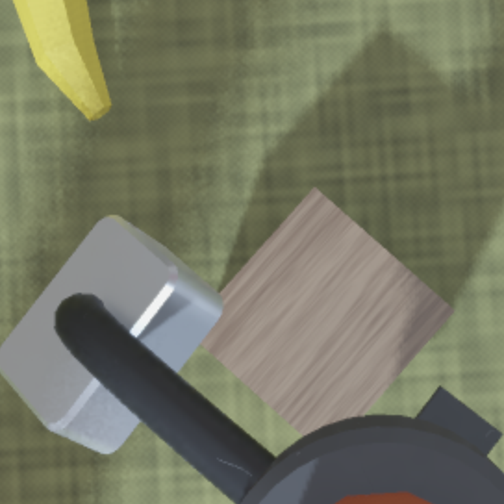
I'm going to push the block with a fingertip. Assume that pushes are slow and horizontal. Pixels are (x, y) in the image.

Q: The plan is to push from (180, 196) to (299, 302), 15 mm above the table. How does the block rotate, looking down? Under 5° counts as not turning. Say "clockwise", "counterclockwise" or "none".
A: none
